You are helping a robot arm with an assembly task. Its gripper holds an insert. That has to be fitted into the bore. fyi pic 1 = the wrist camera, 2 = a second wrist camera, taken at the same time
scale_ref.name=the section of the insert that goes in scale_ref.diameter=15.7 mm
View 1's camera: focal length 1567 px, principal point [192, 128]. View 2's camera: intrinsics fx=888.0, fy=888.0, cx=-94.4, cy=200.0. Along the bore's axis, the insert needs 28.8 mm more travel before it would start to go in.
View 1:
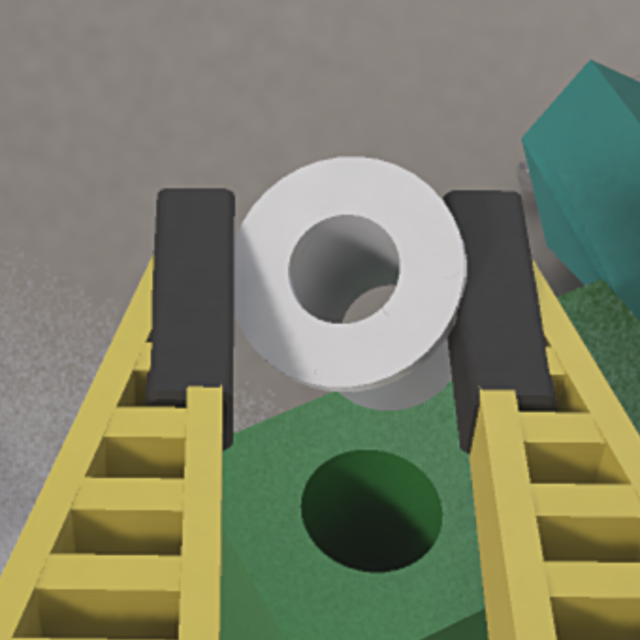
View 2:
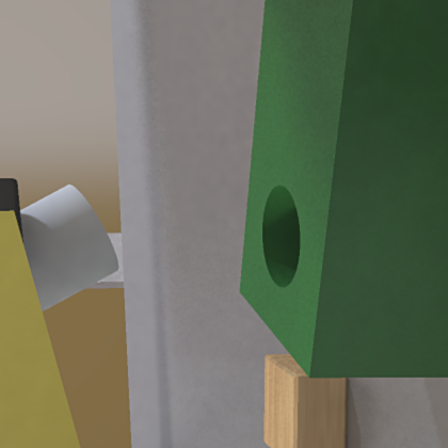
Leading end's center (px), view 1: [389, 333]
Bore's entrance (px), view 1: [371, 509]
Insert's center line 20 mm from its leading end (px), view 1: [349, 276]
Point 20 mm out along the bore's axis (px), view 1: [384, 404]
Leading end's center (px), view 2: [92, 227]
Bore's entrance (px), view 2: [280, 236]
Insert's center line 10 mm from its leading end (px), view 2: [37, 257]
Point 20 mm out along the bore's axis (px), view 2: [150, 237]
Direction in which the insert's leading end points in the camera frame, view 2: [0.88, -0.47, 0.04]
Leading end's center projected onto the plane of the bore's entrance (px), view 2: [276, 225]
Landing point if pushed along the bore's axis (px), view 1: [370, 491]
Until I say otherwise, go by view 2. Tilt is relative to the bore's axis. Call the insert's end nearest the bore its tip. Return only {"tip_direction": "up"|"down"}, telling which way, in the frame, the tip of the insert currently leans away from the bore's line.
{"tip_direction": "up"}
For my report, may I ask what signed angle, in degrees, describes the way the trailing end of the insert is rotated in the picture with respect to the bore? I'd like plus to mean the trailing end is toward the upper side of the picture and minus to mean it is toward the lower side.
-27°
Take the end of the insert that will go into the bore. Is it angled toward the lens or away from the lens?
Away from the lens
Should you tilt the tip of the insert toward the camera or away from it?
toward
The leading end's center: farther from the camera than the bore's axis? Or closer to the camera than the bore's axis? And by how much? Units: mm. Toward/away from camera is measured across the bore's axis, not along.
Farther, 1.5 mm
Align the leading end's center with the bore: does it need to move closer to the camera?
Yes
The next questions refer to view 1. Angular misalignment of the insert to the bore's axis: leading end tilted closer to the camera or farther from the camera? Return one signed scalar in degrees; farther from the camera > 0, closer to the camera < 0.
+25
